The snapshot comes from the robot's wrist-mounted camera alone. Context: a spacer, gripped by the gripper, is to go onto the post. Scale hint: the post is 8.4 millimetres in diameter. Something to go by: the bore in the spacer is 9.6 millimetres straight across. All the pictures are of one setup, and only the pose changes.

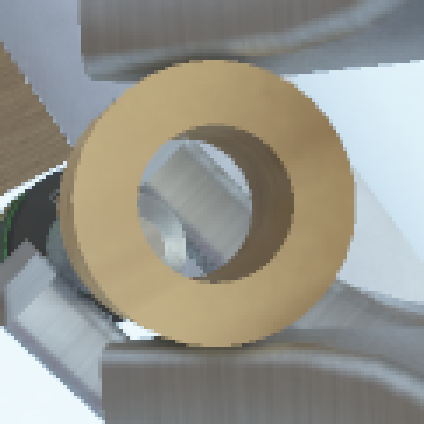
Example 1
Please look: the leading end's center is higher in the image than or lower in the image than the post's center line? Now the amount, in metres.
Higher, 0.003 m

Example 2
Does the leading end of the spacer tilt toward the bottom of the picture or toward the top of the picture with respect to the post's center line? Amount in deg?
0 deg

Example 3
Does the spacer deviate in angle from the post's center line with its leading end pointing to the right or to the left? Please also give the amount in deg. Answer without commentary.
0 deg
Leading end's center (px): (183, 208)

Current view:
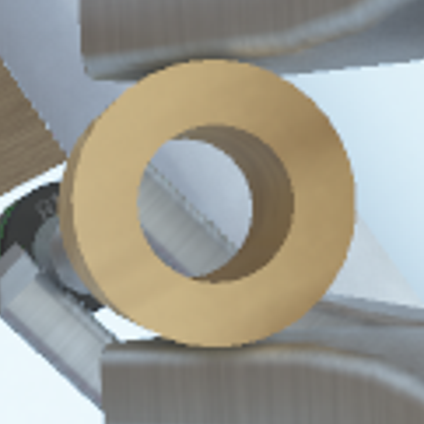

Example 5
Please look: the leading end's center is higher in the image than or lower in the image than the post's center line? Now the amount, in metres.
Higher, 0.003 m

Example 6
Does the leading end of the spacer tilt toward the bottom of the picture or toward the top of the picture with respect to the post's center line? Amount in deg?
0 deg

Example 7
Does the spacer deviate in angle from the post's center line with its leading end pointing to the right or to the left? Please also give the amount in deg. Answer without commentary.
0 deg
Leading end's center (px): (183, 208)

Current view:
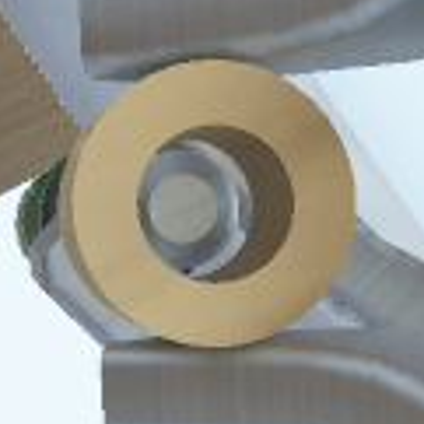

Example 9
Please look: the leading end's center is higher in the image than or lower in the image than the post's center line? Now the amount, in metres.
0.000 m

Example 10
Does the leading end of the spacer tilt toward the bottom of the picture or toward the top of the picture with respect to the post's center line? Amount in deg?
0 deg

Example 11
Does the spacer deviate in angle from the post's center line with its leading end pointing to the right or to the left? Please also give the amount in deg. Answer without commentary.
0 deg
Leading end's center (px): (183, 208)

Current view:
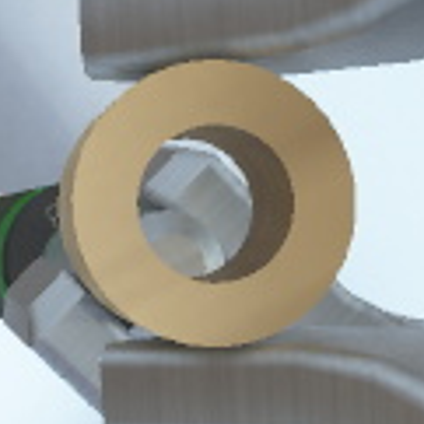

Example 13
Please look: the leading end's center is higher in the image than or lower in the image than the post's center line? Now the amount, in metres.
Higher, 0.004 m

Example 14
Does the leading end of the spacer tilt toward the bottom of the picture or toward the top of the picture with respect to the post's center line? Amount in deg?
0 deg

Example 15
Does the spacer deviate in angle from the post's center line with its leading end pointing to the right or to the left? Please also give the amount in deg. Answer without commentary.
Right, 5 deg
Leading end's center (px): (183, 208)

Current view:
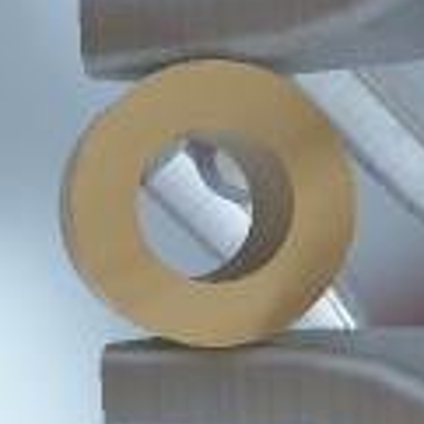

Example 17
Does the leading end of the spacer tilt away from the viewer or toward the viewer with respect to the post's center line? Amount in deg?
Away, 19 deg

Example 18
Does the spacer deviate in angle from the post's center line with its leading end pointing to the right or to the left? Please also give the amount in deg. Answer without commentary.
Left, 8 deg
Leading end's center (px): (183, 208)

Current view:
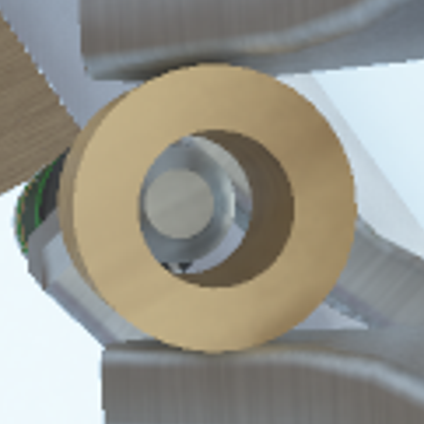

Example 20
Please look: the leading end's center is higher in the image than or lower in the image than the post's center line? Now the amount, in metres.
0.000 m

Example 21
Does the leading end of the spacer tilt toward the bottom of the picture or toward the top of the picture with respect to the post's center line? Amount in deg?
Up, 2 deg

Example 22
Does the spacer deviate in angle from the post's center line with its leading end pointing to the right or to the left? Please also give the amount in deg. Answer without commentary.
0 deg
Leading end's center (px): (183, 204)

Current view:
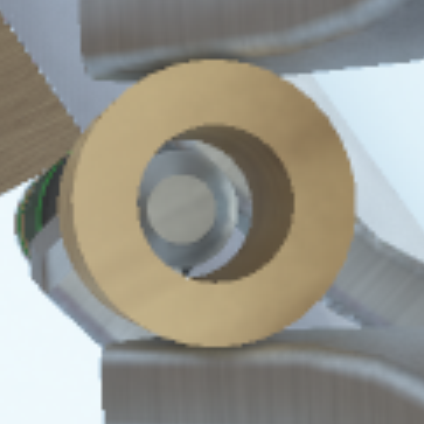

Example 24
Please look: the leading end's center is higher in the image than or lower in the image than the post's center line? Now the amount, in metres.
0.000 m

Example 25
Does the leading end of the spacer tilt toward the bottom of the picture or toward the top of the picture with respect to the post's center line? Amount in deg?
0 deg

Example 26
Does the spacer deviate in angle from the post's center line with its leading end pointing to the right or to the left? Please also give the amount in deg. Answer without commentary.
0 deg
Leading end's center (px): (183, 208)

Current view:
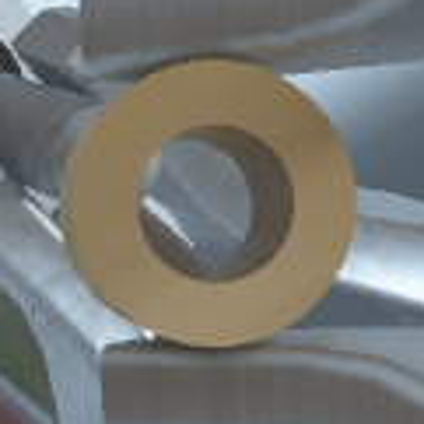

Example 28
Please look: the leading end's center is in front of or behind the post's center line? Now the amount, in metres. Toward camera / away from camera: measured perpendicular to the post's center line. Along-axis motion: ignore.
Behind, 0.002 m

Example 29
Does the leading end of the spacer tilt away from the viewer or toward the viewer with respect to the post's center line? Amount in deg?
Away, 19 deg

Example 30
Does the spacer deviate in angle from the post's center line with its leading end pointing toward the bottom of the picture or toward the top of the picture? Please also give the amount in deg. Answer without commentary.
Down, 4 deg
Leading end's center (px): (183, 208)
